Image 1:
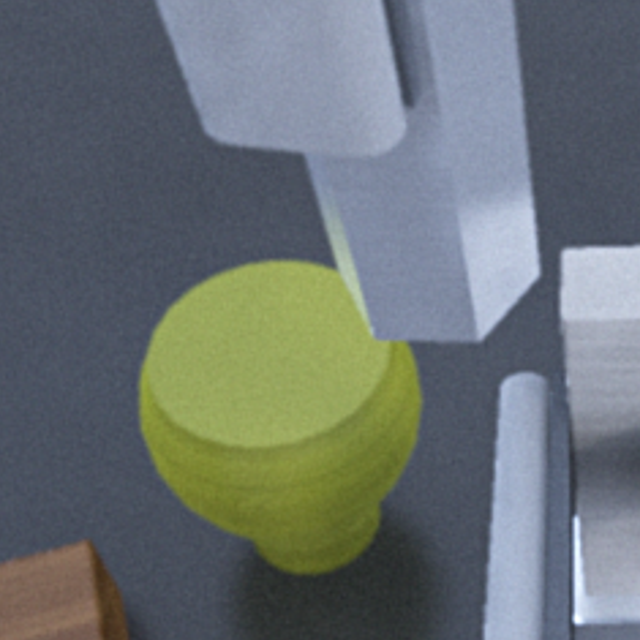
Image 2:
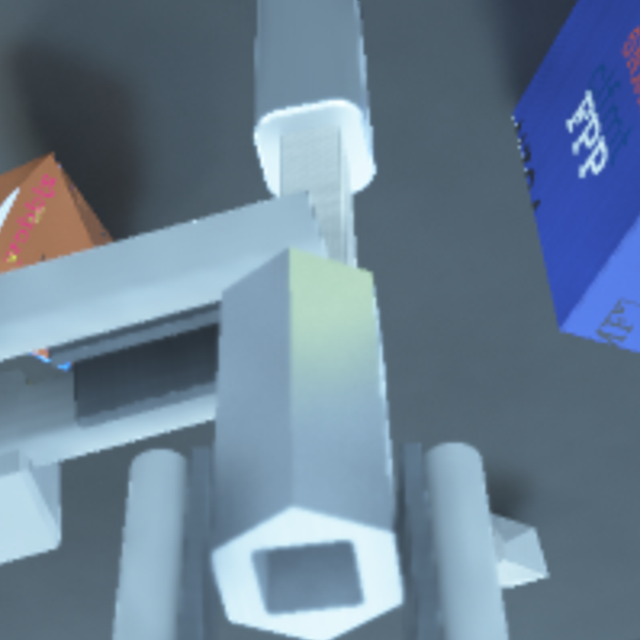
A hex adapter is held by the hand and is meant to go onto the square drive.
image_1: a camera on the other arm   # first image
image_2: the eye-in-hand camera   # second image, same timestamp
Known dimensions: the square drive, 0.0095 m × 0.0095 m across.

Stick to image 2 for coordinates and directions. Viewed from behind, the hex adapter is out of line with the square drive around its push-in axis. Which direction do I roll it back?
Counterclockwise
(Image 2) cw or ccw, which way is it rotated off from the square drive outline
cw
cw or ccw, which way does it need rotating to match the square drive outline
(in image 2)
ccw
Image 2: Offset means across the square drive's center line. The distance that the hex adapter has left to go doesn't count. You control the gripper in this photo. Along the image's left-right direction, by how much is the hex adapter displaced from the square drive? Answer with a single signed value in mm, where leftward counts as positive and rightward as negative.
+2 mm
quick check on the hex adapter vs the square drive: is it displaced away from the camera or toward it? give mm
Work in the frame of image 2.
toward the camera, 17 mm
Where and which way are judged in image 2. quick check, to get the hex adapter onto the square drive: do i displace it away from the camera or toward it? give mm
away from the camera, 17 mm
